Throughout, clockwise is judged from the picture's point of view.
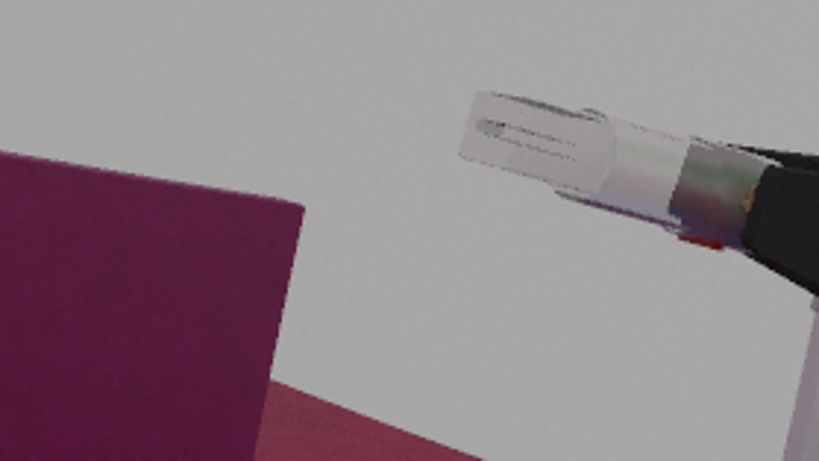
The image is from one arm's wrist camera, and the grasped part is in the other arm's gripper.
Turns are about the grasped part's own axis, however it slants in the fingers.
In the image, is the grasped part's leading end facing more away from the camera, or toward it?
toward
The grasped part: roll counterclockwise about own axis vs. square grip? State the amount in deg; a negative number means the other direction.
4
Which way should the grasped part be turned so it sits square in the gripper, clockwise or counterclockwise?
clockwise
